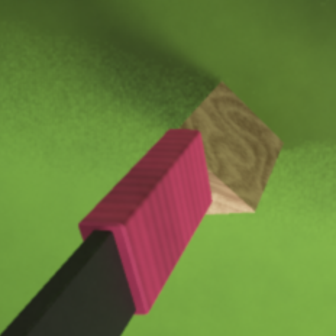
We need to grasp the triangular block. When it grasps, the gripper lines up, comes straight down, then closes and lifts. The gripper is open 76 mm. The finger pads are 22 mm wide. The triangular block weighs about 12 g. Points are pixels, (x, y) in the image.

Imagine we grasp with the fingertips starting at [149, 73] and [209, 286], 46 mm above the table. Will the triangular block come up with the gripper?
No
